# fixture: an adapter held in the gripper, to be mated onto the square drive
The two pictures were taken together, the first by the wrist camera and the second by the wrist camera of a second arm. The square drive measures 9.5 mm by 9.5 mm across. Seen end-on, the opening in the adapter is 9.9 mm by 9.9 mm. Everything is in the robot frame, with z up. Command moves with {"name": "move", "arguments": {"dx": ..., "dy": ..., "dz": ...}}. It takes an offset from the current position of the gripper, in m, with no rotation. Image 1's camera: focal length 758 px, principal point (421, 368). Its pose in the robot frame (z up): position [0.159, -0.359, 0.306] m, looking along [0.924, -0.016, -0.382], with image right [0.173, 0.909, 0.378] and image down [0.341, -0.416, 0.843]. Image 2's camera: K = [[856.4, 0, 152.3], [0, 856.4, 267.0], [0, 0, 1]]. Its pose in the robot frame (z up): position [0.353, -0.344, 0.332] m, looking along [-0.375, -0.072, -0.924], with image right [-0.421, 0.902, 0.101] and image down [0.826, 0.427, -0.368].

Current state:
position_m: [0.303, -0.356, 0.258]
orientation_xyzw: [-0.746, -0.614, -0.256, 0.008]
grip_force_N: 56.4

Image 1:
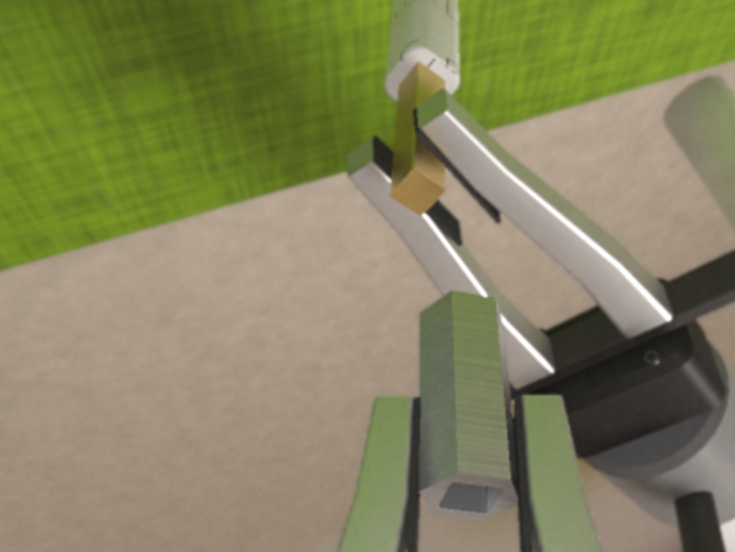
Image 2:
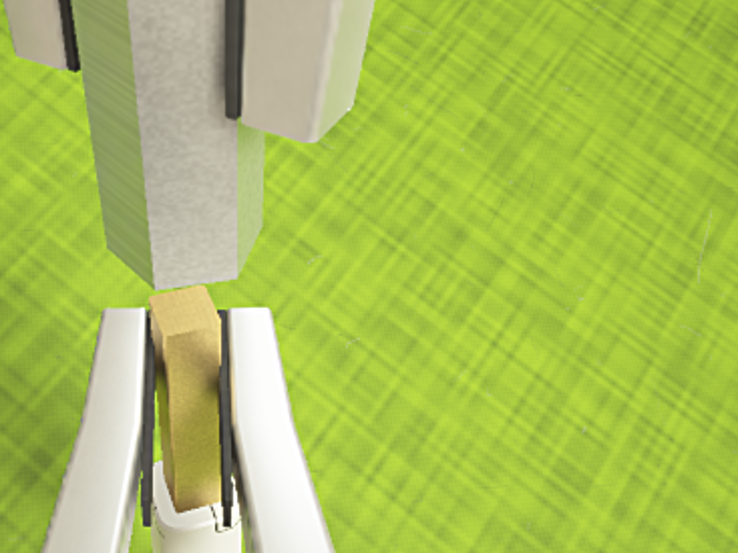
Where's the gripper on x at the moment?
0.303

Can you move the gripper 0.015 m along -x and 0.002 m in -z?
{"name": "move", "arguments": {"dx": -0.015, "dy": 0.000, "dz": -0.002}}

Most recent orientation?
[-0.746, -0.614, -0.256, 0.008]

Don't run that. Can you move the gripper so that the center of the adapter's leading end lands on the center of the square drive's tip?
{"name": "move", "arguments": {"dx": -0.003, "dy": 0.003, "dz": -0.032}}
